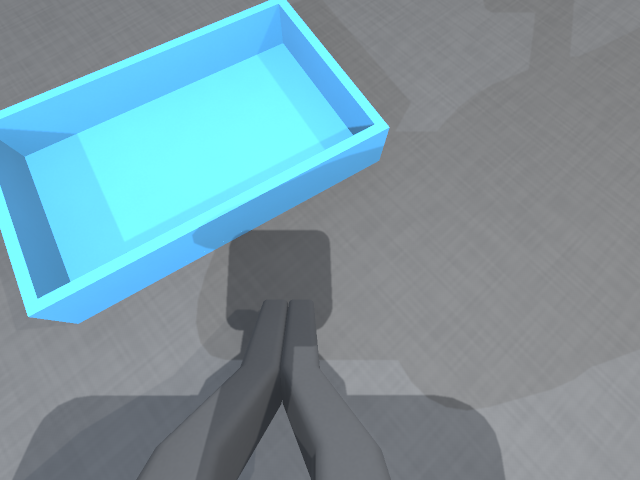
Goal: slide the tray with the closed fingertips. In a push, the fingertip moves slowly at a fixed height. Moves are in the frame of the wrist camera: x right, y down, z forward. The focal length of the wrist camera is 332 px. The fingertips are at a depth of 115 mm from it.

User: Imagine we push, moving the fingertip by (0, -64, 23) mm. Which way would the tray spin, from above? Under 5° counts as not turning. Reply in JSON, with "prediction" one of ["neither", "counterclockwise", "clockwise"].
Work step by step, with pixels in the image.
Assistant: The push goes from (289, 319) to (294, 150).
In the image, it goes mostly up.
The center of mass is at (193, 149).
The push's line passes right of the center of mass.
Pushing up, right of the center of mass, turns it counterclockwise.
Answer: {"prediction": "counterclockwise"}

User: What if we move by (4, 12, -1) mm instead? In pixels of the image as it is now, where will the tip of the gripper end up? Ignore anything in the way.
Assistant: (299, 354)

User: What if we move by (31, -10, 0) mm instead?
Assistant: (377, 290)

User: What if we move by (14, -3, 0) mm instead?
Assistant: (328, 309)

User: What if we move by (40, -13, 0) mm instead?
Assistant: (404, 281)
